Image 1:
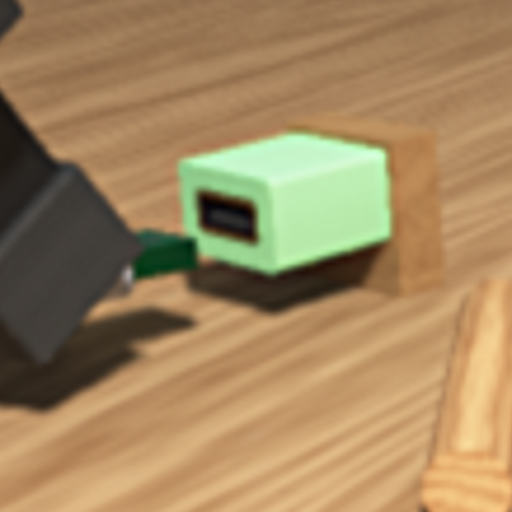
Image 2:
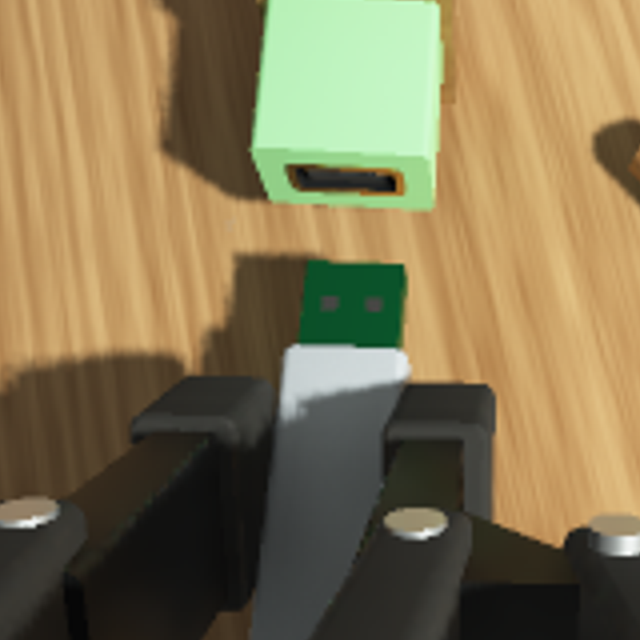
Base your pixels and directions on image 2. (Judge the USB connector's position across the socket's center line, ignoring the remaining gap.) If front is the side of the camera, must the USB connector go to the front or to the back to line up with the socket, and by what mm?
To the front, 1.5 mm.

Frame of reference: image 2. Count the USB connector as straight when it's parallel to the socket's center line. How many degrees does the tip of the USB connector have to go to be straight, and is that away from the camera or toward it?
3°, toward the camera

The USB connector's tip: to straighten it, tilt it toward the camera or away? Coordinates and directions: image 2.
Toward, by 3°.

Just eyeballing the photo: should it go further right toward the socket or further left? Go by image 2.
It should go further left.

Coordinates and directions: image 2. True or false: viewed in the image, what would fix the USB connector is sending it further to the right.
False

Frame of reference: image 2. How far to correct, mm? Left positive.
2.3 mm
